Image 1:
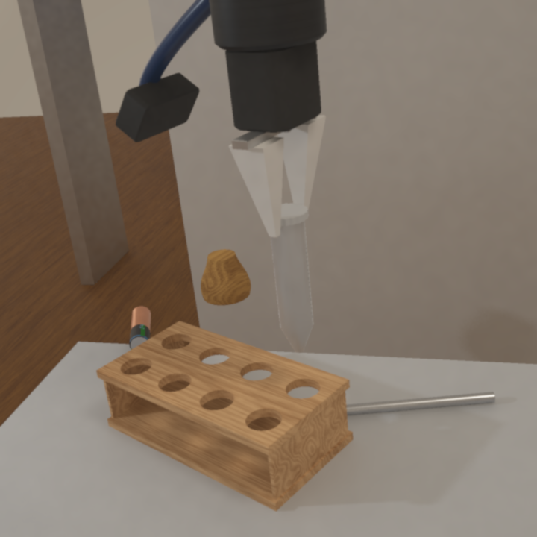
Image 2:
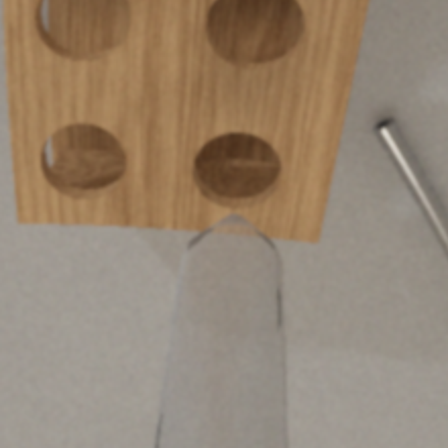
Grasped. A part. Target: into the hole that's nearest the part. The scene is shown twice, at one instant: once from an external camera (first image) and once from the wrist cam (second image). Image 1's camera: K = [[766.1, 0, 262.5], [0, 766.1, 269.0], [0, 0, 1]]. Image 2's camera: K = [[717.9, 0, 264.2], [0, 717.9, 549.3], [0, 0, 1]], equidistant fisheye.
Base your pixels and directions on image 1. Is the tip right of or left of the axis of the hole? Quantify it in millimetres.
0.0 mm
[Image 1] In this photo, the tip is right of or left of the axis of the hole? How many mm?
0.0 mm
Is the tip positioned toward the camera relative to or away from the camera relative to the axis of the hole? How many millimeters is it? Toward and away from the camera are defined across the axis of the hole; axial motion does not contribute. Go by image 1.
Away, 0.3 mm
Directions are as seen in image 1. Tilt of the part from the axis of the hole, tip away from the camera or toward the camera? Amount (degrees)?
0.0°
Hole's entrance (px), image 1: (302,388)
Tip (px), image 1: (299,350)
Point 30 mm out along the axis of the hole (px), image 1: (299,356)
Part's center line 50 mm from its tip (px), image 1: (293,293)
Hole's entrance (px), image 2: (237,171)
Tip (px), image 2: (234,223)
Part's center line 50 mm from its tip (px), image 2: (227,333)
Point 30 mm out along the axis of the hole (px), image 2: (234,216)
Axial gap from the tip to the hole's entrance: 34.5 mm
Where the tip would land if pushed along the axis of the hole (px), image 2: (238,171)
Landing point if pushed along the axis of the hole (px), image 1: (302,388)
